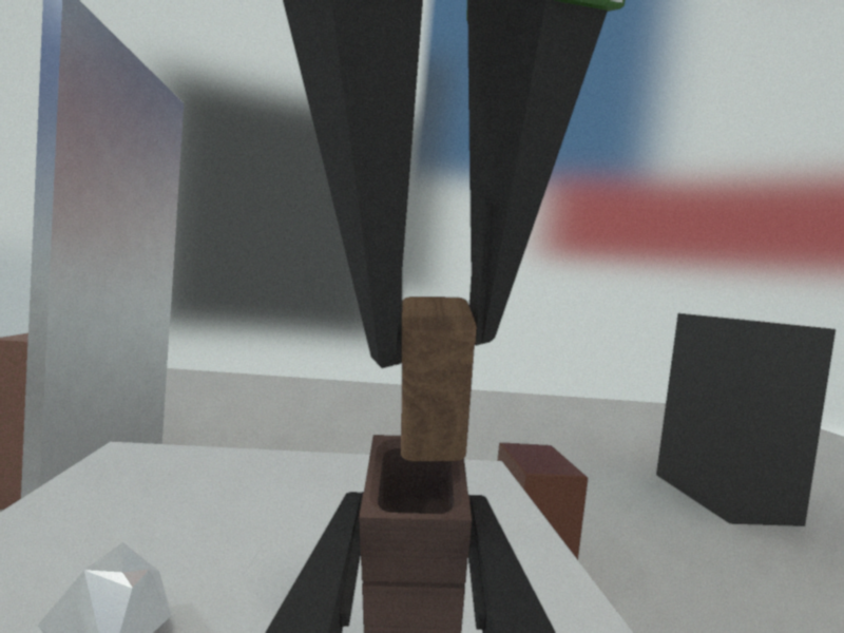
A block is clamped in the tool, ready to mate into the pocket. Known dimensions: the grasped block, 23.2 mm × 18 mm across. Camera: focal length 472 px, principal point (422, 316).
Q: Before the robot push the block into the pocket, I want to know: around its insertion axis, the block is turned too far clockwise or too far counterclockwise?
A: Too far counterclockwise
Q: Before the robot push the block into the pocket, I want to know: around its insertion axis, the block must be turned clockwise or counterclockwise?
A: Clockwise
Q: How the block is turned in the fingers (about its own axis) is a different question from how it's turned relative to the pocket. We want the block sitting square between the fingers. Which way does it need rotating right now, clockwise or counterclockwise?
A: It needs rotating counterclockwise, by 27°.
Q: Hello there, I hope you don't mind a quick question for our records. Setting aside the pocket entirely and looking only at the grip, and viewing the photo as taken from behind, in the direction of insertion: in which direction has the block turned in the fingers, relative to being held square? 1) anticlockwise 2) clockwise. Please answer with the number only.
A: 2
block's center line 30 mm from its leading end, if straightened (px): (435, 341)
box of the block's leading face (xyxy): [400, 411, 467, 461]
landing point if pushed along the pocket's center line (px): (431, 448)
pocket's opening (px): (416, 472)
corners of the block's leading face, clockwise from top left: (401, 411), (458, 411), (467, 461), (400, 461)
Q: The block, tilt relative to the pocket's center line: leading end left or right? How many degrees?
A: 0°
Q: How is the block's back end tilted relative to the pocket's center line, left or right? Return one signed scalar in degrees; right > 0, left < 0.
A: 0
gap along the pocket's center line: 5.1 mm
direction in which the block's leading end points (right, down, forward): [-0.02, 0.92, 0.39]
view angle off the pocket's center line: 49°
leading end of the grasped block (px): (432, 434)
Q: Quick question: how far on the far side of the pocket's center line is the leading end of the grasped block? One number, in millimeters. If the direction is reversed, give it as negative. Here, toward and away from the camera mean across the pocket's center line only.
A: 10.2
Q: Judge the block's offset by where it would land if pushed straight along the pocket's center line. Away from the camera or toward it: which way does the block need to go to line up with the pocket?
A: toward
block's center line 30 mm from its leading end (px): (435, 341)
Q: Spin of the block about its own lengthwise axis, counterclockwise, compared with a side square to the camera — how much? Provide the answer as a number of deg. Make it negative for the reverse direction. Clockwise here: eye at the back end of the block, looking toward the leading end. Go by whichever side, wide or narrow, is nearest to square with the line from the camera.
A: 4
